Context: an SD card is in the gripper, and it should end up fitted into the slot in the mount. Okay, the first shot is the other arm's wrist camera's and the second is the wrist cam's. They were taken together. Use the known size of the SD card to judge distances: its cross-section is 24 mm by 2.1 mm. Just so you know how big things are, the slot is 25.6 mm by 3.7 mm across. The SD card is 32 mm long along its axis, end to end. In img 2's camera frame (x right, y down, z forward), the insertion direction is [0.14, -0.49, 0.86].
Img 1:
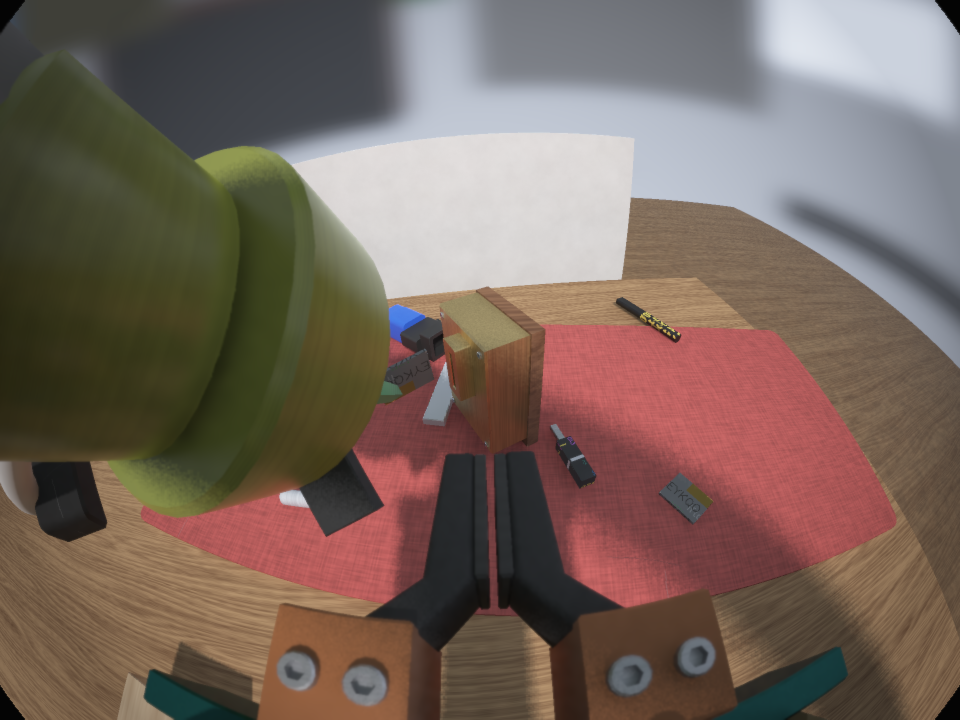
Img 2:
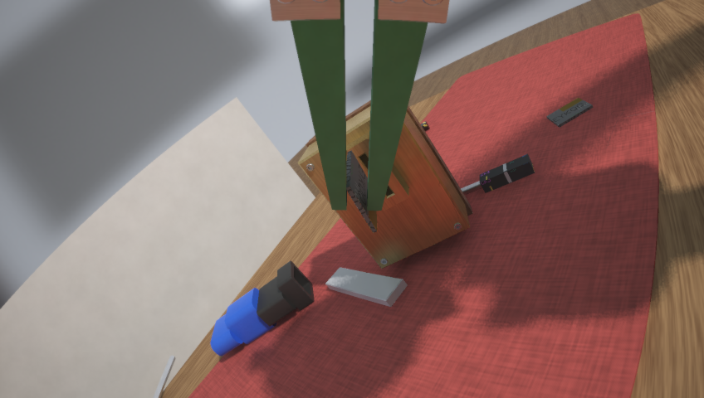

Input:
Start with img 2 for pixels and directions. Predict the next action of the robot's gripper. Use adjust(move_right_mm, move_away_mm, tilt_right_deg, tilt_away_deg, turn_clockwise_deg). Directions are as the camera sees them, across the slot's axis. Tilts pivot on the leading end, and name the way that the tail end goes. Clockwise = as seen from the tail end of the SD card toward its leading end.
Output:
adjust(7.2, 6.4, -7, -1, -8)
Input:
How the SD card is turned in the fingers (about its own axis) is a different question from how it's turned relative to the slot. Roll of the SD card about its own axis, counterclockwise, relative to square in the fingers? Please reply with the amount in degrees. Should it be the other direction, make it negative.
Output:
28
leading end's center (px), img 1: [429, 364]
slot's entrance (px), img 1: [451, 370]
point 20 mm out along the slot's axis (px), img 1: [420, 382]
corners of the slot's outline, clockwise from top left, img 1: [448, 351], [450, 354], [455, 389], [452, 385]
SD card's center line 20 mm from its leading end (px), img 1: [398, 381]
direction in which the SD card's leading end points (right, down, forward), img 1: [0.83, -0.45, 0.33]
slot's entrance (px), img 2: [376, 176]
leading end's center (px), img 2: [361, 171]
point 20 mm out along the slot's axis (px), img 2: [372, 195]
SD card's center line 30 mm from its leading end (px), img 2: [361, 207]
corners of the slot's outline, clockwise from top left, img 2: [358, 157], [364, 154], [393, 193], [387, 197]
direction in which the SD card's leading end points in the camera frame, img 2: [0.02, -0.53, 0.85]
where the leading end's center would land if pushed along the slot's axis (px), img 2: [364, 161]
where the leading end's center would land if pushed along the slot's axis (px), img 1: [449, 357]
